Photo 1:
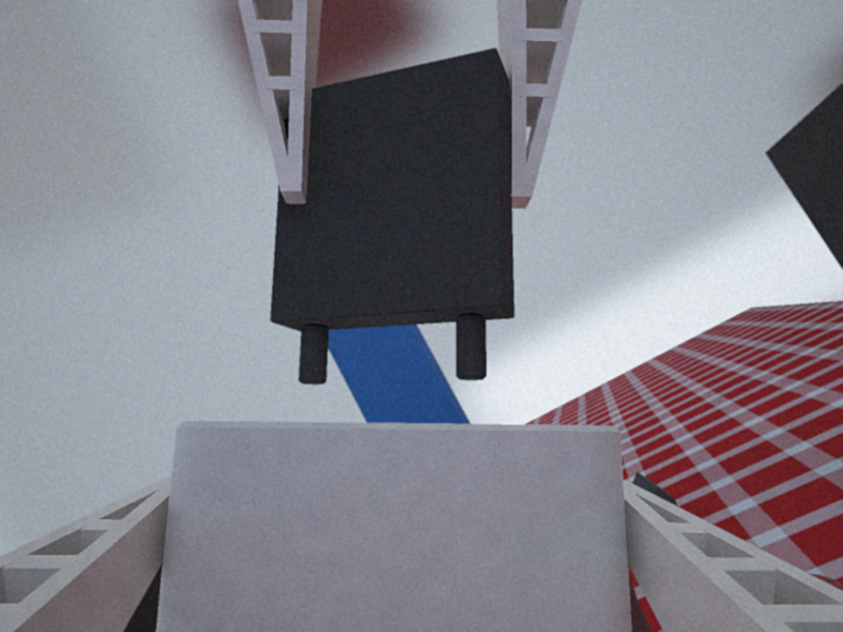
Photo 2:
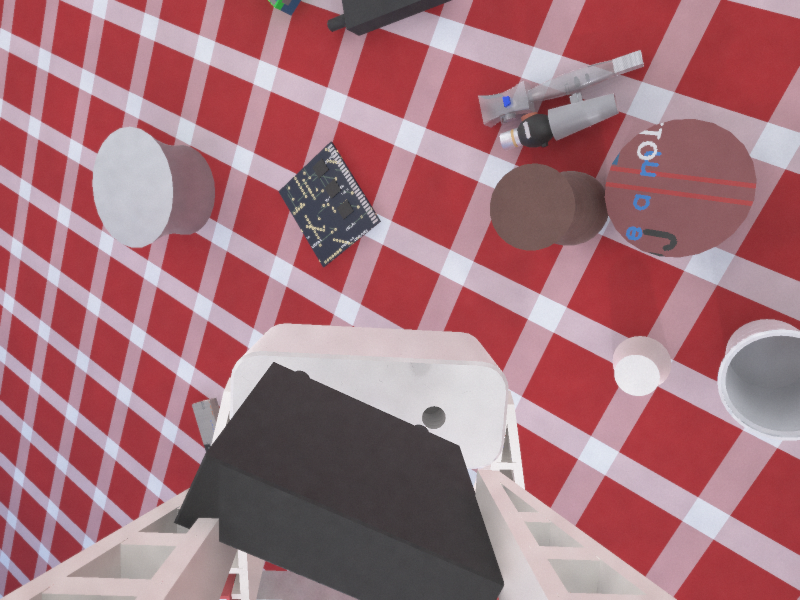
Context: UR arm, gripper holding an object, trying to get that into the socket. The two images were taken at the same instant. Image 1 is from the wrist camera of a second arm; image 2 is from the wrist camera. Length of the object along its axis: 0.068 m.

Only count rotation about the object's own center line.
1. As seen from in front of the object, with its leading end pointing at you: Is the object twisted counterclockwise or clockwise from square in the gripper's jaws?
counterclockwise
